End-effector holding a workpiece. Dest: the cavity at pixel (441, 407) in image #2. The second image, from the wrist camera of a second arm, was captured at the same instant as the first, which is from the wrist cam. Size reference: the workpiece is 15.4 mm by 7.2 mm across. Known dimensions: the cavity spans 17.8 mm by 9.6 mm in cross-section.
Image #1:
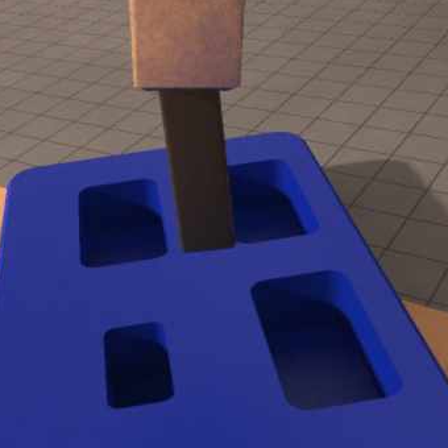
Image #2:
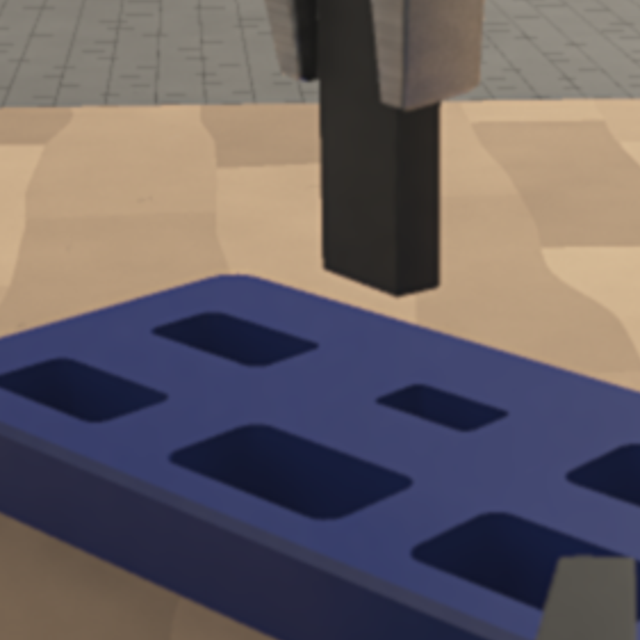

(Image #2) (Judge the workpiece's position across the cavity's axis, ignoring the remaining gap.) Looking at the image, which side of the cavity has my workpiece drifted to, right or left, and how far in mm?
Left, 8 mm
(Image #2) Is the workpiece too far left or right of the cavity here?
left
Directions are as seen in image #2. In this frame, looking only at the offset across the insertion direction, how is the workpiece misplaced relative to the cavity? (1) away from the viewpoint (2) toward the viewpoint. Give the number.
2
